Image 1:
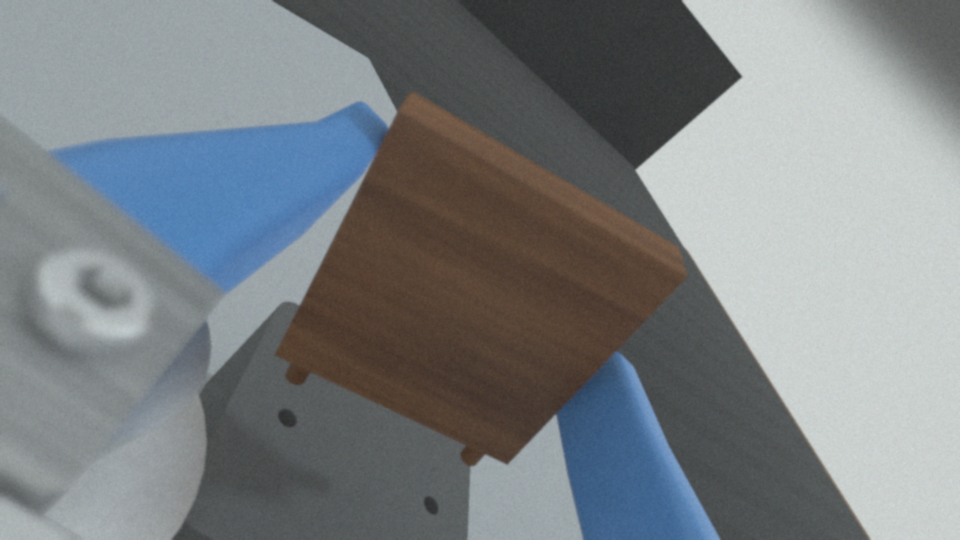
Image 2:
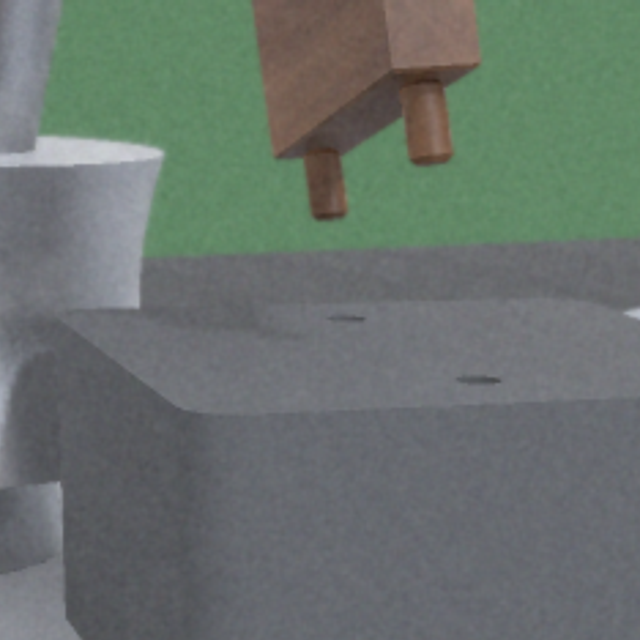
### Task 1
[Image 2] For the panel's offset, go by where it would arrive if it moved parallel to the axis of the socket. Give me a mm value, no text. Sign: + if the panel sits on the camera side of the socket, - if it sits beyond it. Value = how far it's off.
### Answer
-5.3
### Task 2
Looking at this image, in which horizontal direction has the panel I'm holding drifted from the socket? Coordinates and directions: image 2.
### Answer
To the left.
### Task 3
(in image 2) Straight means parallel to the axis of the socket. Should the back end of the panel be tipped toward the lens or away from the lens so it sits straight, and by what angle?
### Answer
Toward the lens, 12°
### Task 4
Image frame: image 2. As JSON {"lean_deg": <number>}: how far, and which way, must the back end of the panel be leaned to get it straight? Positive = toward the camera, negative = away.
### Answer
{"lean_deg": 12}
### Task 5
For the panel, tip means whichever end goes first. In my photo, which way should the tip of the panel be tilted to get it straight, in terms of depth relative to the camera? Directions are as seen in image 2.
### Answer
Away from the camera
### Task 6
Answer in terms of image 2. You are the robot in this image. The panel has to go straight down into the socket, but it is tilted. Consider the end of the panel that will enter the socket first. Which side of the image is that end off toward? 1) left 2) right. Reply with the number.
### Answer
2
